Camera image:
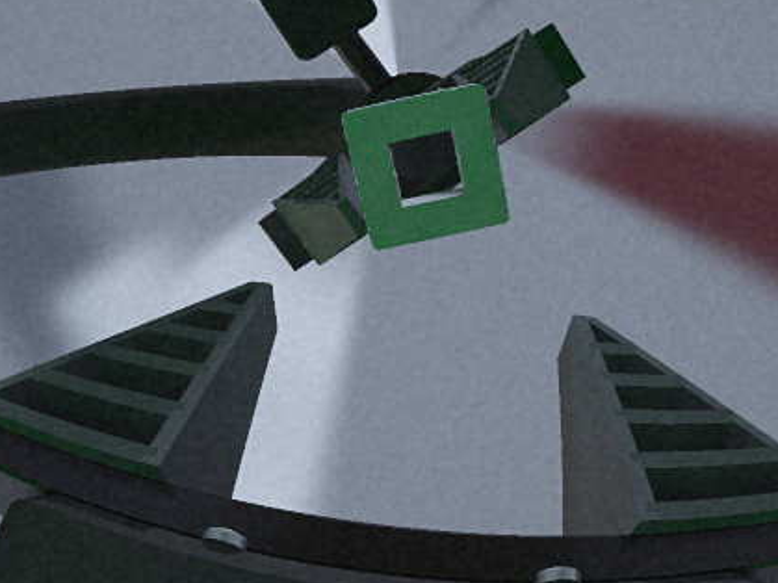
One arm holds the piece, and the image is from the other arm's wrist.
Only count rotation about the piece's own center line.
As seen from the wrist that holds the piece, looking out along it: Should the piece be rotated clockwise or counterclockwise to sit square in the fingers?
clockwise

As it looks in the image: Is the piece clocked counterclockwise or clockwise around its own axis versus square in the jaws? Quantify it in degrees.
clockwise, 22°
